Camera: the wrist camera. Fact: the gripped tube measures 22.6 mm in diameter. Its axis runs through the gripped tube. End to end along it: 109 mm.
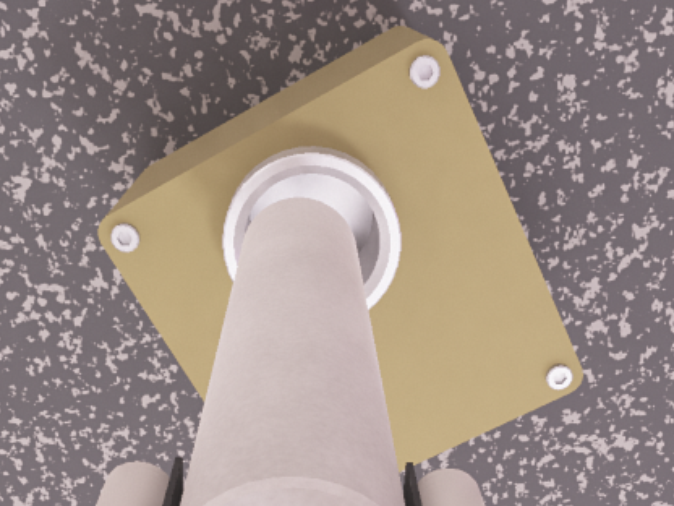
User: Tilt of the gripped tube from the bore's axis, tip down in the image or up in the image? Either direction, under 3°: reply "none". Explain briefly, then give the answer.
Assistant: Tip at (299, 255)
50 mm back along its center line: (297, 347)
If it were straight, that would be at (297, 347)
The difference has a component of 0.0 px up in the image
At about 6.36 px/mm, that's 0.0 / 6.36 = 0.0 mm
Its back end leans asin(0.0 / 50) = 0° that way
Final answer: none
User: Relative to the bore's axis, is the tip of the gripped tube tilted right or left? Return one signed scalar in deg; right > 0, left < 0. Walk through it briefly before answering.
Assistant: Tip at (299, 255)
50 mm back along its center line: (297, 347)
If it were straight, that would be at (297, 347)
The difference has a component of 0.0 px right
At about 6.78 px/mm, that's 0.0 / 6.78 = 0.0 mm
Its back end leans asin(0.0 / 50) = 0° that way
Final answer: 0
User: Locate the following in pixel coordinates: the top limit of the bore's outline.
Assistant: (311, 175)
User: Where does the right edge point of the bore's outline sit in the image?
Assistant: (380, 245)
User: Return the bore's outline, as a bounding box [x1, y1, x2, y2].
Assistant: [243, 175, 380, 311]
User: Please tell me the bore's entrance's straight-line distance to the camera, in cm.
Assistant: 18.8 cm
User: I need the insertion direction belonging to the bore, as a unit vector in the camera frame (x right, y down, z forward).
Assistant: [-0.03, -0.46, 0.89]
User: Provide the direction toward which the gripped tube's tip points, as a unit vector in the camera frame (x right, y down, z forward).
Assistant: [-0.03, -0.46, 0.89]
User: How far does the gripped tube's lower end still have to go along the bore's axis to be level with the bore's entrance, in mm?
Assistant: Unclear from nearly end-on: probably 3 to 23 mm. A look from the side would help.
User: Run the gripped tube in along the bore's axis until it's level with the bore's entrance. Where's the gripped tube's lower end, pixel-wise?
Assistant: (299, 245)
